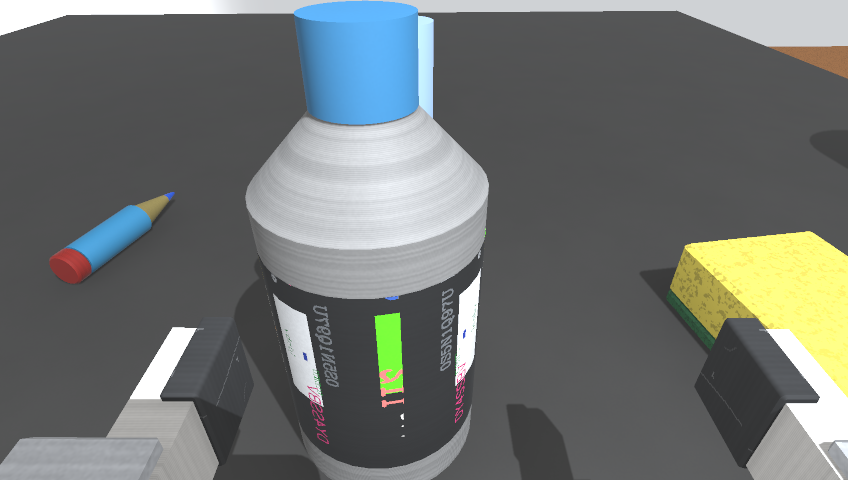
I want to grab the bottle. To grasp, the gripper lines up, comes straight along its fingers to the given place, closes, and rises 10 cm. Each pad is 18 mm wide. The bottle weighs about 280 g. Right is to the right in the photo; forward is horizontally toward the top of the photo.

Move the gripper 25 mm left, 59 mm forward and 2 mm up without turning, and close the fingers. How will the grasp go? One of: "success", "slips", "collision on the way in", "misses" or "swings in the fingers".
success
